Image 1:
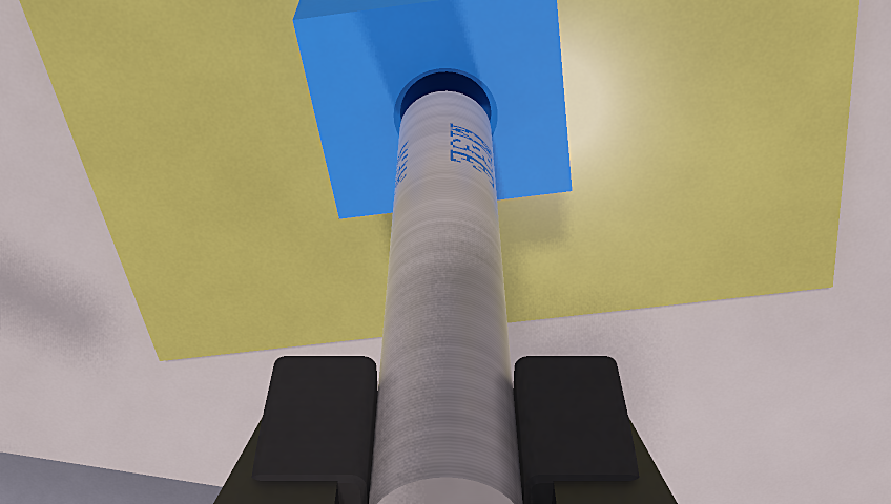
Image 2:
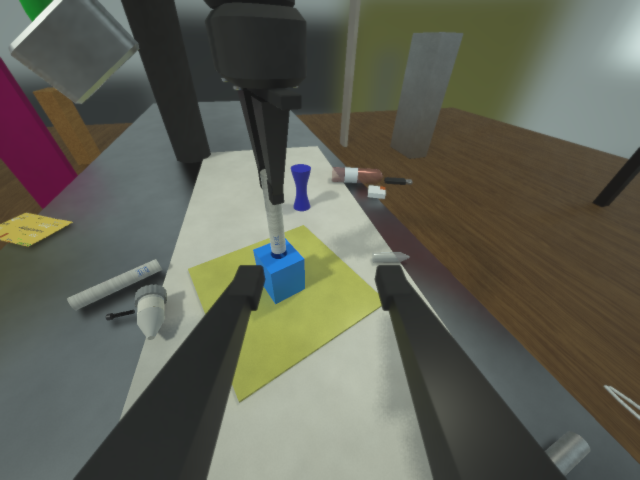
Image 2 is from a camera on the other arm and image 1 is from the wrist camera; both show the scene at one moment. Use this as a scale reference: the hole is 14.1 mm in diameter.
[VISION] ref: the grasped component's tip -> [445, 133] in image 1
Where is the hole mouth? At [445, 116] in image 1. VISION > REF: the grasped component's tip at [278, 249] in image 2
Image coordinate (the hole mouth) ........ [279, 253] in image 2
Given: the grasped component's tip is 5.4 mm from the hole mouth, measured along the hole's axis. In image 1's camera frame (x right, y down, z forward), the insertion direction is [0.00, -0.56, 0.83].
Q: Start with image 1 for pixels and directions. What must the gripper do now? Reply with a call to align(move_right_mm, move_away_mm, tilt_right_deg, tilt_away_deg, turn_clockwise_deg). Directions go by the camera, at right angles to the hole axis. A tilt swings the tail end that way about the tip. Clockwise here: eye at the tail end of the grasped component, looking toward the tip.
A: align(0.0, -0.1, 0, 0, 0)
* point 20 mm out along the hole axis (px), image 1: [445, 181]
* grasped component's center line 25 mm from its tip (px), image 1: [445, 221]
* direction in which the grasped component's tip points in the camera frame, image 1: [0.00, -0.55, 0.83]
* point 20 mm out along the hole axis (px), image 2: [277, 236]
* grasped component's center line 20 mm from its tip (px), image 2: [276, 232]
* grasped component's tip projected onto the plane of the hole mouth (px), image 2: [279, 253]
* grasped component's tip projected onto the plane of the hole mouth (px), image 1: [445, 117]
